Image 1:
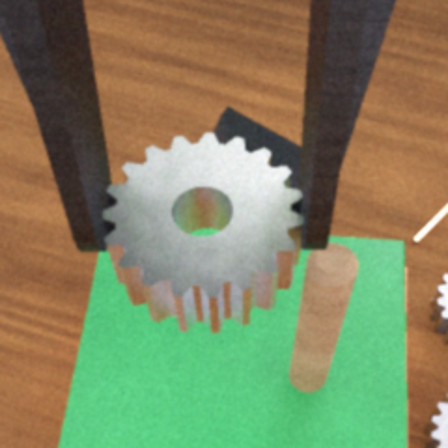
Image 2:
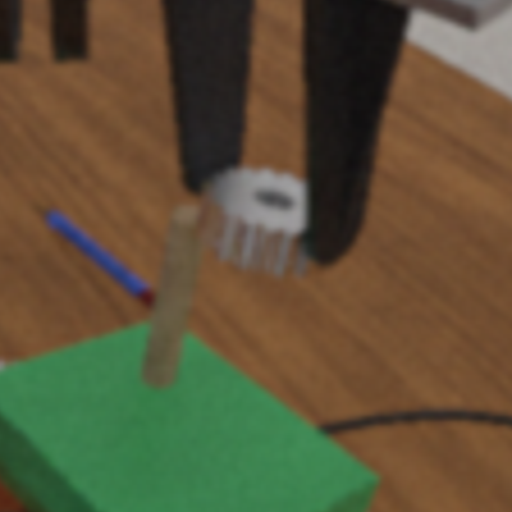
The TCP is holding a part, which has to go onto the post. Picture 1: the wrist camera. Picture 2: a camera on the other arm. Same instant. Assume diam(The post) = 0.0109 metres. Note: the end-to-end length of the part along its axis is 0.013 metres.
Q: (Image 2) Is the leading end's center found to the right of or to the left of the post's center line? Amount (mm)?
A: 21.4 mm right

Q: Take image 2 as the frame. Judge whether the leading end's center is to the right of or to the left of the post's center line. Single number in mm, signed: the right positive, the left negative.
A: +21.4

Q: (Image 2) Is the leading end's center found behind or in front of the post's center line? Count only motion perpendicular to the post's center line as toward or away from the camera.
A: In front

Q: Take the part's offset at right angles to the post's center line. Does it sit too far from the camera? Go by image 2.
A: No.

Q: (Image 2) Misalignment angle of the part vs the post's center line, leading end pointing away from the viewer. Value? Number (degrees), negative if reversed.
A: 0
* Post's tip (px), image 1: (333, 259)
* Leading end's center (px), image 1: (206, 251)
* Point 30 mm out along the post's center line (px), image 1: (356, 155)
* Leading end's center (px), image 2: (264, 242)
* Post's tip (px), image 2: (191, 210)
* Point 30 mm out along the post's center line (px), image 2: (210, 112)
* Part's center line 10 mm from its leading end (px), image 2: (272, 209)
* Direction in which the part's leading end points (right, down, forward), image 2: [-0.13, 0.86, 0.50]
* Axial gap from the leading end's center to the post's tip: 2.6 mm
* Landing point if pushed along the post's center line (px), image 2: (262, 251)
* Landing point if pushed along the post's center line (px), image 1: (206, 259)
